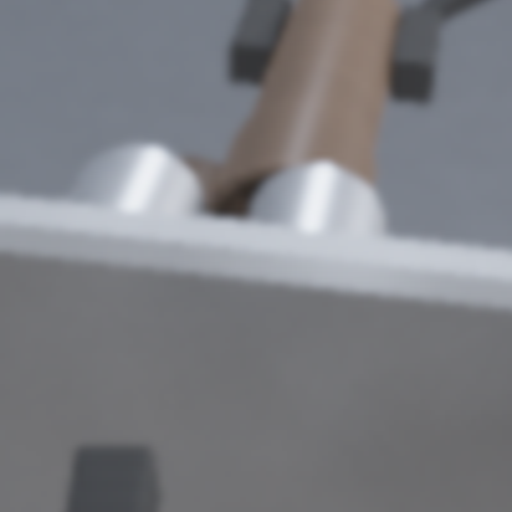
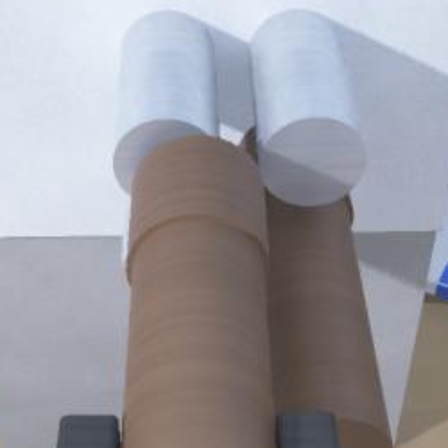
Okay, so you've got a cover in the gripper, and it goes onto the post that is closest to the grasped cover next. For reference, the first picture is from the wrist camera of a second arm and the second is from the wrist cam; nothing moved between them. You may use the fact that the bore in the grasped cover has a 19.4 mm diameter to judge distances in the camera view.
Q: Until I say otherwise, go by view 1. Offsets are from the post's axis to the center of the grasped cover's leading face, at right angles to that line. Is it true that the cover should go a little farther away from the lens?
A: No
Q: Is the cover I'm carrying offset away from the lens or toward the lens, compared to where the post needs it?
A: It's offset away from the lens.
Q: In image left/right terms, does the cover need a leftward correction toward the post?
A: No
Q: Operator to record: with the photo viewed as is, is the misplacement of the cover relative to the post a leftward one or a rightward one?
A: Leftward
